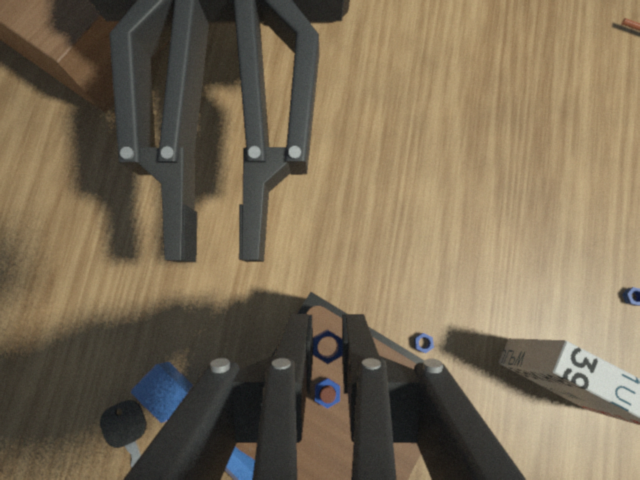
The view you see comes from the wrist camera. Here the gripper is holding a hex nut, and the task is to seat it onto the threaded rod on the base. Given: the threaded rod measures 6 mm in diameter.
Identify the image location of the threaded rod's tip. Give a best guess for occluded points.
(328, 395)

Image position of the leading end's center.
(326, 345)

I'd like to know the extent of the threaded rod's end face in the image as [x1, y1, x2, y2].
[320, 387, 335, 403]

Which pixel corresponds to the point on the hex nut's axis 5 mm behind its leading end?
(328, 347)

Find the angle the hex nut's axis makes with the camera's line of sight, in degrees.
8 degrees

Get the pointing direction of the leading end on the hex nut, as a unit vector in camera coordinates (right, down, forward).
[-0.09, 0.11, 0.99]

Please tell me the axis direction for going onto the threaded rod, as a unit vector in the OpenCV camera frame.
[-0.04, 0.19, 0.98]

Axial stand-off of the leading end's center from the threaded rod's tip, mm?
Can't tell exactly from nearly end-on: roughly 12 to 31 mm. A side view would help.

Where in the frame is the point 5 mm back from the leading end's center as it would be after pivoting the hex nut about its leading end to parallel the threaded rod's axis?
(327, 346)

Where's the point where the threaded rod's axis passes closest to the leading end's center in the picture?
(330, 404)

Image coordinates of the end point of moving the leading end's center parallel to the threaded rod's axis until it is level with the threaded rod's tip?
(324, 343)

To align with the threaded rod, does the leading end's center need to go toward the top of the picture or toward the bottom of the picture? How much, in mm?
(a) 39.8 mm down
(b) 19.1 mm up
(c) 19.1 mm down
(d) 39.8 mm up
c

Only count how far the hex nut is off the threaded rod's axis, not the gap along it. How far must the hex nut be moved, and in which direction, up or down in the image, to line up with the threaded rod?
19.1 mm down

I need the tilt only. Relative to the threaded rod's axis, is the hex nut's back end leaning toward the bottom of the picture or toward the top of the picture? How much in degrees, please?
down, 4 degrees

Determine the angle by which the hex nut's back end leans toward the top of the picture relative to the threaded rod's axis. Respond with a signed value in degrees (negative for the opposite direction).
-4
